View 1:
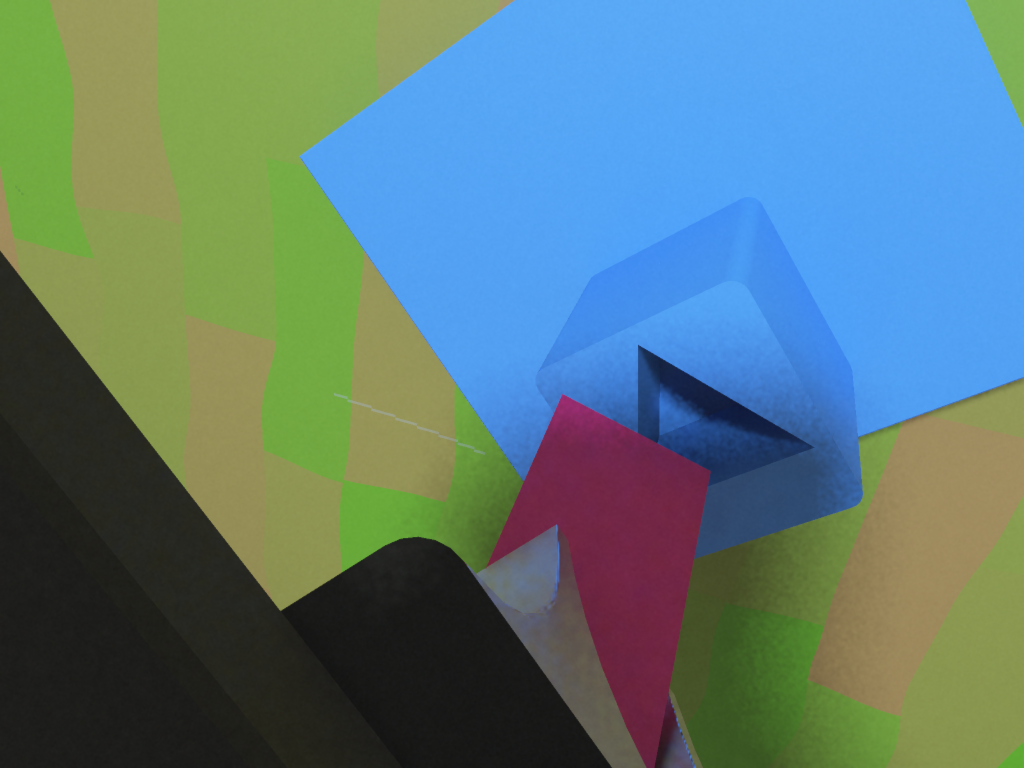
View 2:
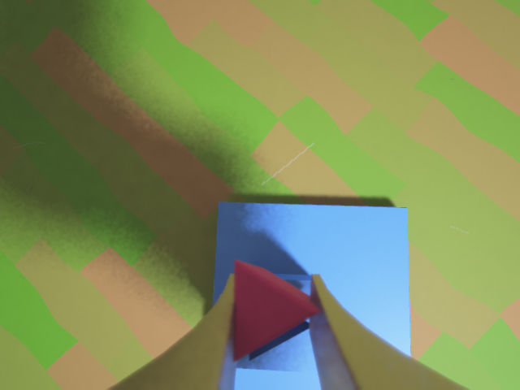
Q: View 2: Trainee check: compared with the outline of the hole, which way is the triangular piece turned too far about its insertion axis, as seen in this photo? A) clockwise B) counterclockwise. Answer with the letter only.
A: B
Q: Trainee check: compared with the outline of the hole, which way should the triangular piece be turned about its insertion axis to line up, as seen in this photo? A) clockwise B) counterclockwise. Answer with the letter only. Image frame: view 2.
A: A
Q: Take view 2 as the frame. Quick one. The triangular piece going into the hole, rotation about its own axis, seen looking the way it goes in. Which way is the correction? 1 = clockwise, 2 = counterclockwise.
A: 1
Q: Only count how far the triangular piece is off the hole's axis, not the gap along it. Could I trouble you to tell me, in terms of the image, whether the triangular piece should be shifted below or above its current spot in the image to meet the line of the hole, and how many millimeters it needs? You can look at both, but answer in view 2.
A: Below, 9.2 mm
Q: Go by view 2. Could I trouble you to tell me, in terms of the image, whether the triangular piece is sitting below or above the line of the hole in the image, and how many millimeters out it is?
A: Above, 9.2 mm
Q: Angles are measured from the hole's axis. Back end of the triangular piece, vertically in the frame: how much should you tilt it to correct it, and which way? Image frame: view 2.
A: 4°, down
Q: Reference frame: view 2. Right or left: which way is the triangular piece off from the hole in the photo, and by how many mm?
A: Right, 3.8 mm
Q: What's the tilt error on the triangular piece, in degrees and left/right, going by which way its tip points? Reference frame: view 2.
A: 5° right
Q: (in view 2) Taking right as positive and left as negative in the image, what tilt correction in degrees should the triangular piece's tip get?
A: -5°
